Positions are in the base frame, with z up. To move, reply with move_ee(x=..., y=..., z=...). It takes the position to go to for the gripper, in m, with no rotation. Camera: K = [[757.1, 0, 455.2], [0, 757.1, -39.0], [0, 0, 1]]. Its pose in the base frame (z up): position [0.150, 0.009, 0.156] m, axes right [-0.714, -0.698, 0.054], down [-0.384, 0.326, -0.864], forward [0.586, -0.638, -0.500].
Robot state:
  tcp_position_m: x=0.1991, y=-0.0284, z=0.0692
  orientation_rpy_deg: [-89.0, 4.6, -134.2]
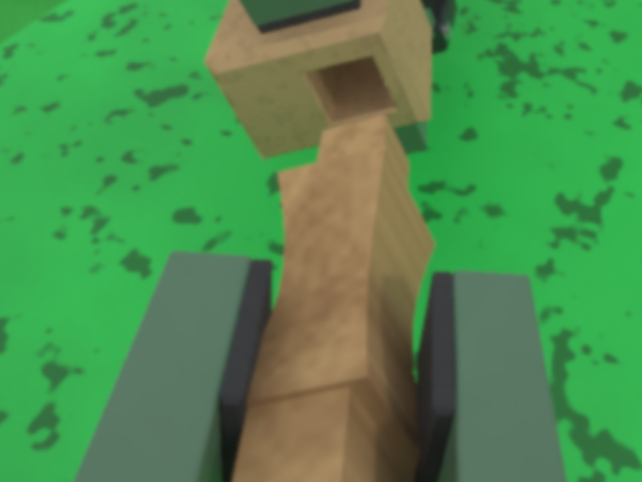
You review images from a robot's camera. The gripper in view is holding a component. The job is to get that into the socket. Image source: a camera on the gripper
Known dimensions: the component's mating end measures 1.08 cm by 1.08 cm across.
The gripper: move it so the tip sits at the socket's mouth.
move_ee(x=0.2094, y=-0.0335, z=0.0708)
